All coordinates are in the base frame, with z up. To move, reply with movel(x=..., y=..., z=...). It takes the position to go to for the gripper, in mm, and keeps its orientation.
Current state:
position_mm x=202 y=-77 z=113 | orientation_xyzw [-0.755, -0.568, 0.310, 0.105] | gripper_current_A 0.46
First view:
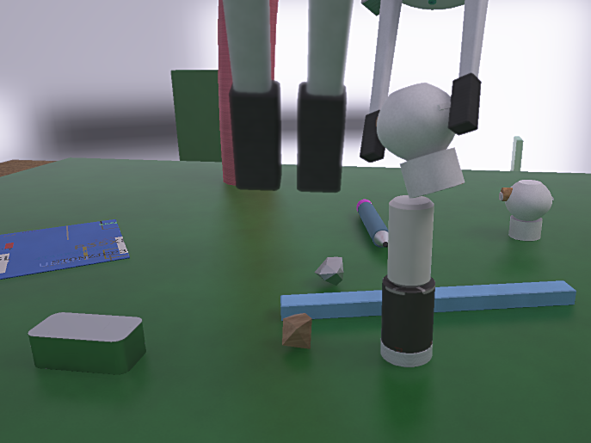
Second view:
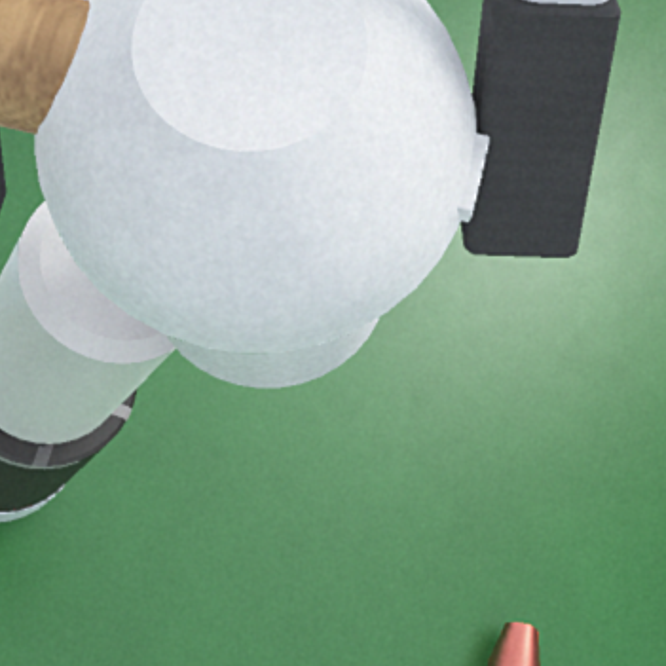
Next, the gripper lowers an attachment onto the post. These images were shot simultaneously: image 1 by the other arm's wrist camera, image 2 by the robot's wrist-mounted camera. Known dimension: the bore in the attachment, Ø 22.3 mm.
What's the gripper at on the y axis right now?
-77
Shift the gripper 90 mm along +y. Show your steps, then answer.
Now at x=202 y=-77 z=113
Move by x=0 y=90 z=0
x: 202 + 0 = 202
y: -77 + 90 = 13
z: 113 + 0 = 113
=> movel(x=202, y=13, z=113)
